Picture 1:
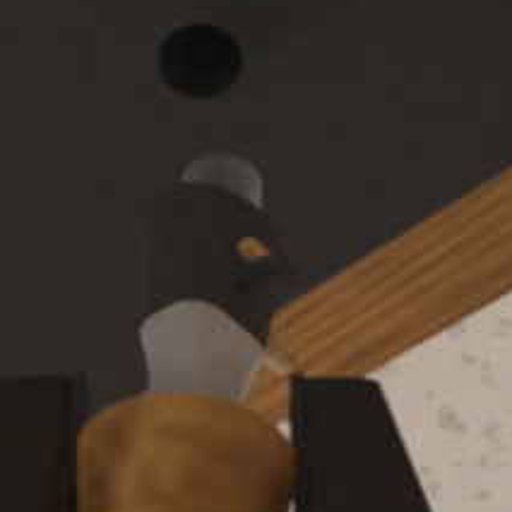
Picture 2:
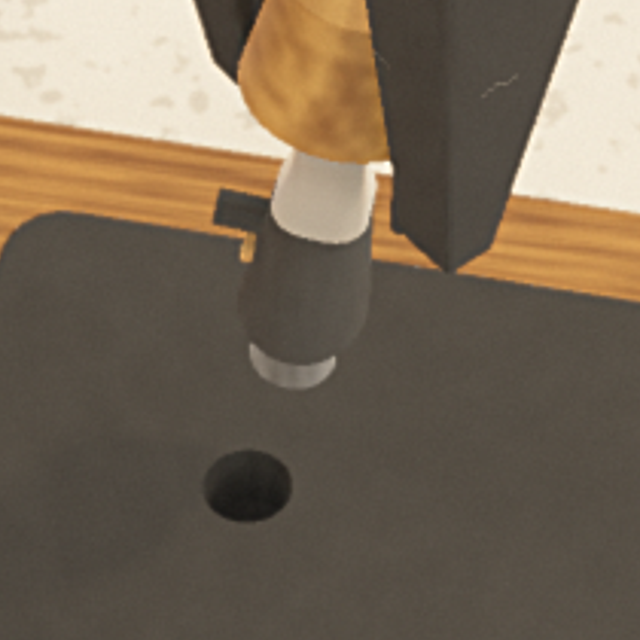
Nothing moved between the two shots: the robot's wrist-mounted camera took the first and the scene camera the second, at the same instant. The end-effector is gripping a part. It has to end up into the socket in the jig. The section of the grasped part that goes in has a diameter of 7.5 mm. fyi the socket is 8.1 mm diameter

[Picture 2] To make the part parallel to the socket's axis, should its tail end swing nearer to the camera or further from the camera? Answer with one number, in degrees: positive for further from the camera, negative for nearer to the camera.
-1

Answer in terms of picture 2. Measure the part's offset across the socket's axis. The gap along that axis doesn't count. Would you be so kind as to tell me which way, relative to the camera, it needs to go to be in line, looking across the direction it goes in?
Toward the camera

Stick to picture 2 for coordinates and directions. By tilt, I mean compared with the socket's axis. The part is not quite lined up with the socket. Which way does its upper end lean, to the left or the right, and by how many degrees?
To the right, 8°

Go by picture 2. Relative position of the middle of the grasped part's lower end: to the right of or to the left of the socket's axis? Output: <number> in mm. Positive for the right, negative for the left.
+4.3

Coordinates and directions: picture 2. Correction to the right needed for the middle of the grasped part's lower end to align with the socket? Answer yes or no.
No

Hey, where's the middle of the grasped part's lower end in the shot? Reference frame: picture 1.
(222, 183)

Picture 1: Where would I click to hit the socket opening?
(200, 61)

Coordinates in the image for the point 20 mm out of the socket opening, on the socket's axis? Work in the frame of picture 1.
(196, 174)

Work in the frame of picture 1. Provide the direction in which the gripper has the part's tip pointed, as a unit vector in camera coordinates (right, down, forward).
[0.08, -0.71, 0.70]

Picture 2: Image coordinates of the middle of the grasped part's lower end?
(291, 357)

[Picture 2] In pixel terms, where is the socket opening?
(247, 486)

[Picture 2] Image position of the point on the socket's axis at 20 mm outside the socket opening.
(240, 343)

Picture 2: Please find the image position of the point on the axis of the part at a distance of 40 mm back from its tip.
(359, 19)

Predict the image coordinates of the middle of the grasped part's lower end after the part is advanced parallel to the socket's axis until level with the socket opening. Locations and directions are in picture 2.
(293, 432)

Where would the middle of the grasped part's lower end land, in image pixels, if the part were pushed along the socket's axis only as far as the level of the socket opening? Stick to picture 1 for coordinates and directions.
(222, 124)
